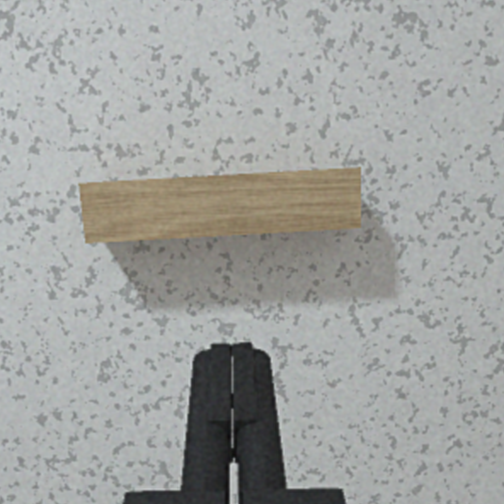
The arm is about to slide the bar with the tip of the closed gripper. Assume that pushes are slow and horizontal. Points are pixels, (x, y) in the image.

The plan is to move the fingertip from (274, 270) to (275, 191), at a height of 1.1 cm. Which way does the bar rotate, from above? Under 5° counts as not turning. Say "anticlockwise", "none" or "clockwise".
anticlockwise
